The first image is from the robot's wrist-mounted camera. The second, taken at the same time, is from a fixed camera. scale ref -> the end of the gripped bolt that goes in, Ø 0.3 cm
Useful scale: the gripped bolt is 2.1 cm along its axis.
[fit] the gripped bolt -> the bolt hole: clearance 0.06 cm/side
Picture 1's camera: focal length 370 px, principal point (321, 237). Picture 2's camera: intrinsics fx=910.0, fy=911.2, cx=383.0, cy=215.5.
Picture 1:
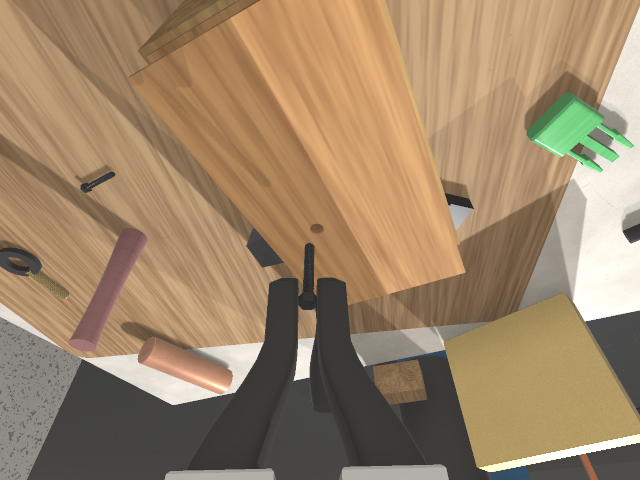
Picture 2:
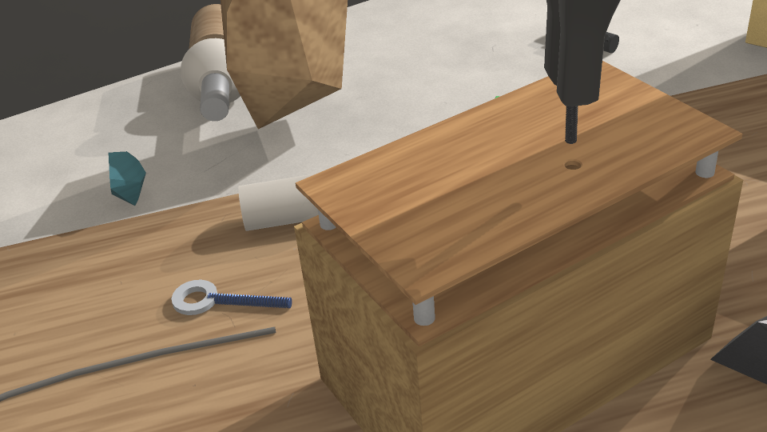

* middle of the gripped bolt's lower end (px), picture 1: (309, 246)
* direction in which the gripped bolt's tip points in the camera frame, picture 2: [0.10, 0.77, 0.63]
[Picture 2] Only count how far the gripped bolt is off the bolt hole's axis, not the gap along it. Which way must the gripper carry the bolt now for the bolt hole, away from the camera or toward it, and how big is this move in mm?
Away from the camera, 2.5 mm.
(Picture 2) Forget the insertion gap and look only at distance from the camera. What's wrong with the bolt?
Too close to the camera.
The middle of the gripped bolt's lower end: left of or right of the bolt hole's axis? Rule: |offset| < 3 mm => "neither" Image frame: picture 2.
neither
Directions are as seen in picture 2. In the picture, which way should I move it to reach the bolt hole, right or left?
right
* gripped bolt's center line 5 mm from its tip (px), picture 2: (571, 124)
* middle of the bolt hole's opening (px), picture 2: (572, 164)
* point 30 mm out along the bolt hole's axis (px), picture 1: (317, 309)
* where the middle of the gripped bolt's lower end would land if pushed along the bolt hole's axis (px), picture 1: (309, 225)
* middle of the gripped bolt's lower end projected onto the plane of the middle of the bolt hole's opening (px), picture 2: (569, 169)
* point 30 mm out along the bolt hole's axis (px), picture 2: (578, 61)
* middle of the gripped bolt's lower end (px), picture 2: (570, 140)
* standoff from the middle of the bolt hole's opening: 8.8 mm
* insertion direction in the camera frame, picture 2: [0.08, 0.79, 0.61]
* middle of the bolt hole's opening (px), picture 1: (316, 229)
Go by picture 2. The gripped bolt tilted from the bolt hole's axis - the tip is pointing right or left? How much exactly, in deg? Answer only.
1° right
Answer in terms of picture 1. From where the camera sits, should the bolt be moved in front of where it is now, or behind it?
behind
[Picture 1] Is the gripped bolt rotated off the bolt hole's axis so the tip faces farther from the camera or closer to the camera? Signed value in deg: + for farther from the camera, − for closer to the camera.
2
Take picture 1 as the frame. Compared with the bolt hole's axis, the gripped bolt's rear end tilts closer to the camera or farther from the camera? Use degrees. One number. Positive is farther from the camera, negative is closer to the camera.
-2
